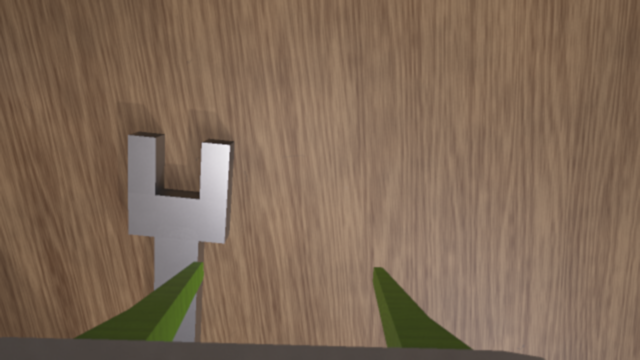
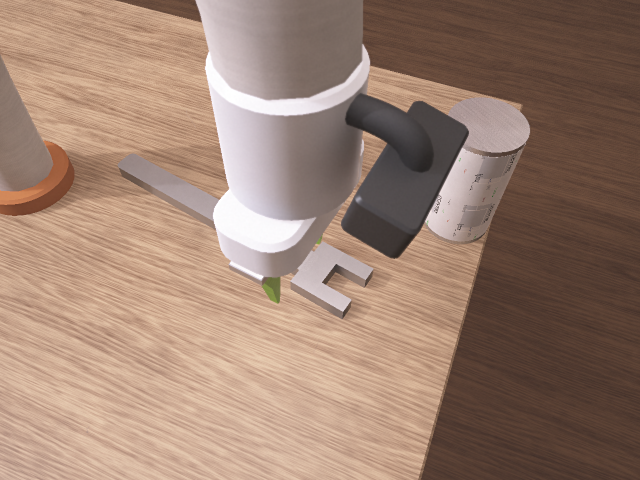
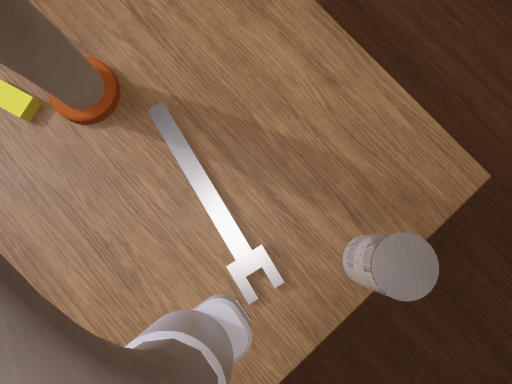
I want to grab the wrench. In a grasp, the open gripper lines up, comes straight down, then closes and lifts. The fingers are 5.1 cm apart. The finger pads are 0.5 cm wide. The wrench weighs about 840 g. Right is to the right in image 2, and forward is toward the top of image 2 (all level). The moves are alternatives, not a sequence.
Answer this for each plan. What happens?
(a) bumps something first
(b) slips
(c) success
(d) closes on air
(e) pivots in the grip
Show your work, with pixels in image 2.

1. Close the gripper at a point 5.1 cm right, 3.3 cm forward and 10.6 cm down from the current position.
Open fingertips: (346, 328) and (372, 283)
Their height above the table: 0.7 cm
Way in: clear.
Between the pads: nothing. They close 0.2 cm to the side of it.
Answer: d

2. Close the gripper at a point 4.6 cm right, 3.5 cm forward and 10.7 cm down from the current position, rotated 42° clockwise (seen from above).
Open fingertips: (325, 312) and (380, 296)
Their height above the table: 0.6 cm
Way in: clear.
The fingers overlap it by 0.8 cm from their tips.
They meet a corner or a slope.
That's too steep for friction to hold.
Answer: b

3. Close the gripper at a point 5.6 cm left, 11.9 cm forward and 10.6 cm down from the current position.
Open fingertips: (229, 244) and (258, 207)
Their height above the table: 0.7 cm
Way in: clear.
The fingers overlap it by 0.7 cm from their tips.
Width at the pads: 2.4 cm
Once gripped, the pads press on it head-on.
Weight: about 840 g
Center of mass: (242, 228), 0.2 cm horizontally from the middle of where it's gripped
The pads can hold that.
Answer: c
